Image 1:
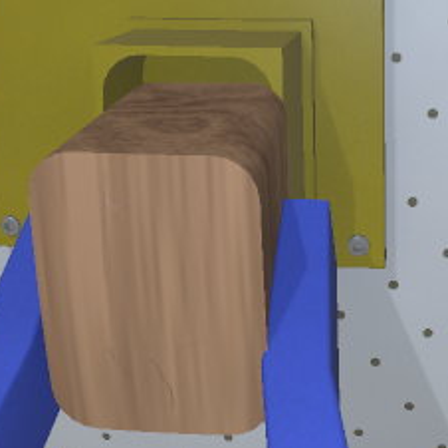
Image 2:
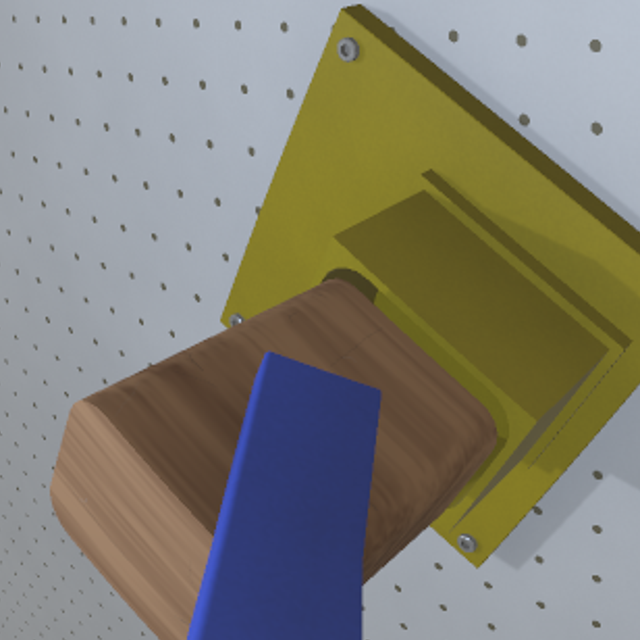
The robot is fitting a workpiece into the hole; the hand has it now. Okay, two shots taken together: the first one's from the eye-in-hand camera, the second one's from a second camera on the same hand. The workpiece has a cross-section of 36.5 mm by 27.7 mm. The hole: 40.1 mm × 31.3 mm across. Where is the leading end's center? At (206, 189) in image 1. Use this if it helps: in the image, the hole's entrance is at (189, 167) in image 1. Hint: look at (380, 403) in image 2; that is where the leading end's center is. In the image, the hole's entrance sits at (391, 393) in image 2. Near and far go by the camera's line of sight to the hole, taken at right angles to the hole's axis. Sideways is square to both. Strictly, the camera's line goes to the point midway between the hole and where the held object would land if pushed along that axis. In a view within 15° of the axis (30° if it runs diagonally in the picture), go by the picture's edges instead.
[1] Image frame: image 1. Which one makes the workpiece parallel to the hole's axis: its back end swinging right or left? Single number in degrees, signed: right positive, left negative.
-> -5
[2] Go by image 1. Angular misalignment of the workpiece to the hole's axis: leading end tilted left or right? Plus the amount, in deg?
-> left, 5 degrees
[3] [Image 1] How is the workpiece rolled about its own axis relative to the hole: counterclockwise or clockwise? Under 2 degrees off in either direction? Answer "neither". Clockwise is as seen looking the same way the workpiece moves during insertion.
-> neither
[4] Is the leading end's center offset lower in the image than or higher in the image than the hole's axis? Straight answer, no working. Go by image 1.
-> lower
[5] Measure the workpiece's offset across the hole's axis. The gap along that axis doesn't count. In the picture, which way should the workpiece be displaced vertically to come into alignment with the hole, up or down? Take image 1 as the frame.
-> Up
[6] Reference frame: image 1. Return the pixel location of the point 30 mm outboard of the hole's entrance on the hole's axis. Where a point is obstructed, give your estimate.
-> (138, 220)
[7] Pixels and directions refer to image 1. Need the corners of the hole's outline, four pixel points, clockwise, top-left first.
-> (101, 53), (272, 57), (279, 277), (114, 267)
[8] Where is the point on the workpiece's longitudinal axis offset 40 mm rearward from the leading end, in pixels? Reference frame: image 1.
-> (162, 276)
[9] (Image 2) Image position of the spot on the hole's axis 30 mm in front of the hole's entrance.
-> (267, 485)
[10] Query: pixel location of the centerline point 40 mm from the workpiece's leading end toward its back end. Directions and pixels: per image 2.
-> (198, 526)
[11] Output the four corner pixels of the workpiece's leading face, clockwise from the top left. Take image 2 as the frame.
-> (331, 264), (510, 428), (428, 530), (271, 379)
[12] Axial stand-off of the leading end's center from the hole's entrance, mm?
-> 7.5 mm
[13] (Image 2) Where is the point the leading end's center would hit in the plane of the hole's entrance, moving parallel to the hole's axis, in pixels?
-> (408, 381)
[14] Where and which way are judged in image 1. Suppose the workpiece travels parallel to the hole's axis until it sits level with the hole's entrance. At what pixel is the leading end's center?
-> (216, 177)
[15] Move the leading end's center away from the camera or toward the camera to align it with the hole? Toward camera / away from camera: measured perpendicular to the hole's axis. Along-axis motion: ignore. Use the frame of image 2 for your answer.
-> away
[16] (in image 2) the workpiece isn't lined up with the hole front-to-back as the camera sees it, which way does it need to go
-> back, away from the camera
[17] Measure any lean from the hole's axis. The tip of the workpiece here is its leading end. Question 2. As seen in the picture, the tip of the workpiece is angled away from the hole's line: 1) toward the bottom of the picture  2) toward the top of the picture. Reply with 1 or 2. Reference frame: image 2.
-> 1
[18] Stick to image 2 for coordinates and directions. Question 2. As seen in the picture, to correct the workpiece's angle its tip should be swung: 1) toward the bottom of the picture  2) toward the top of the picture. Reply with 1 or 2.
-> 2
